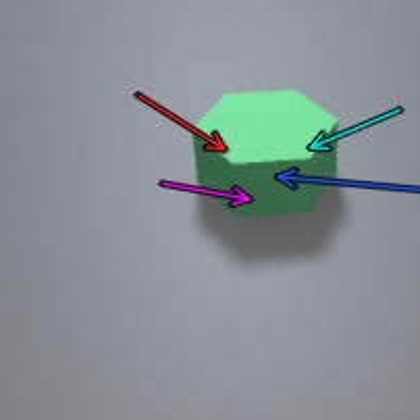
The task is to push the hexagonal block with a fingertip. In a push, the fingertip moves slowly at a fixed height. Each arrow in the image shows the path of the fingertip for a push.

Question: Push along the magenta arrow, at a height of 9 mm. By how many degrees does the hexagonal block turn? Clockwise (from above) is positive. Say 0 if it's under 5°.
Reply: -24

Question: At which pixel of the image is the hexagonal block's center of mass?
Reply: (267, 151)

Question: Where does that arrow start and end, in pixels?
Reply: From (162, 183) to (249, 199)
